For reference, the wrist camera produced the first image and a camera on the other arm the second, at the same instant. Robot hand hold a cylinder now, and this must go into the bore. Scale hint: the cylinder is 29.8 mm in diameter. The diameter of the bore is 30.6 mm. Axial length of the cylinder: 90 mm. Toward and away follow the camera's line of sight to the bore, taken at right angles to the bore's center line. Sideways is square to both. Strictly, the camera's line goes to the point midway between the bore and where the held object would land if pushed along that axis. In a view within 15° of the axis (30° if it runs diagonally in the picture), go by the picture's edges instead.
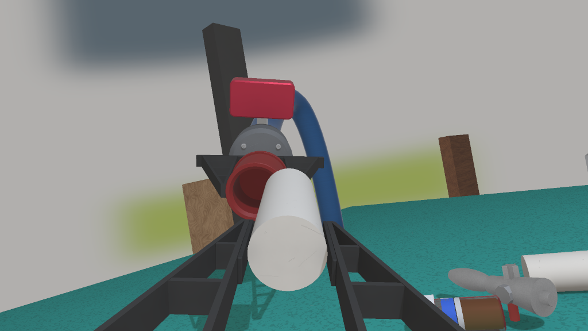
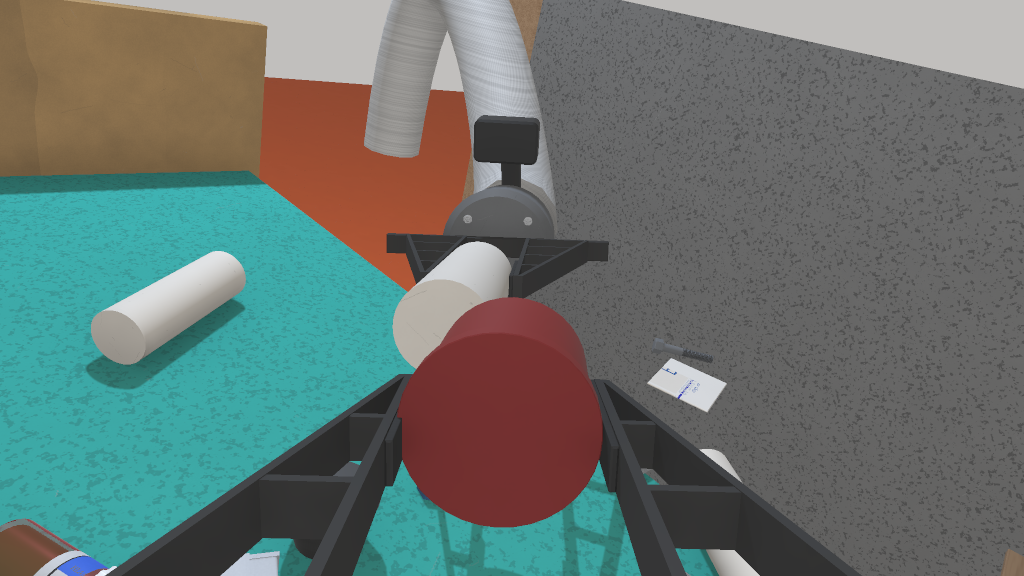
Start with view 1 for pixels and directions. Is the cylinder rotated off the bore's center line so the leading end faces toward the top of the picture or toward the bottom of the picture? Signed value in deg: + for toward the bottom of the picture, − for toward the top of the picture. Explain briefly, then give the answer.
Leading end at (289, 192)
50 mm back along its center line: (288, 219)
If it were straight, that would be at (288, 219)
The difference has a component of 0.0 px toward the bottom of the picture
At about 2.02 px/mm, that's 0.0 / 2.02 = 0.0 mm
Its back end leans asin(0.0 / 50) = 0° that way
Final answer: 0
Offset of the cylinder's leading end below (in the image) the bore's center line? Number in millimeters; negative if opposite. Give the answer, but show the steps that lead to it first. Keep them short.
Leading end at (289, 192), bore at (255, 192)
Gap along the axis ≈ 18.7 mm
Pushed straight in, it lands at (289, 185)
Its miss has a component of 7.0 px toward the top of the picture
Scale that way ≈ 1.49 px/mm
Offset = 7.0 / 1.49 = 4.7 mm
Final answer: -4.7
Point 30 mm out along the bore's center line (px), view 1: (250, 205)
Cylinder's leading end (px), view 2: (442, 329)
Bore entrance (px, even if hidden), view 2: (512, 369)
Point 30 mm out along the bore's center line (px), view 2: (518, 339)
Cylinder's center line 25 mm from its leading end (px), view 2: (455, 310)
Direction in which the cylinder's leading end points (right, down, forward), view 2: [-0.06, 0.19, -0.98]
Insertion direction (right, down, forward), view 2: [-0.06, 0.19, -0.98]
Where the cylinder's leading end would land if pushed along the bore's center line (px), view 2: (430, 346)
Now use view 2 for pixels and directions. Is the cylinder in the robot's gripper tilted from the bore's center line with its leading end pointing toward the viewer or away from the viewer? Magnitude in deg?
0°
